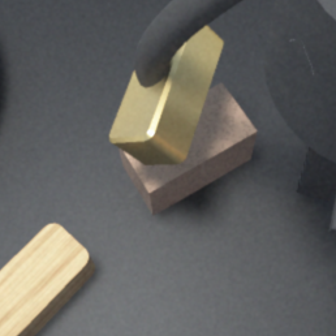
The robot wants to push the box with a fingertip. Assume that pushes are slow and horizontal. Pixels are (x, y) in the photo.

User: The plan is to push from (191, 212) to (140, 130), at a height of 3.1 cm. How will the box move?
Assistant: It slides, and turns clockwise by about 55° (seen from above).
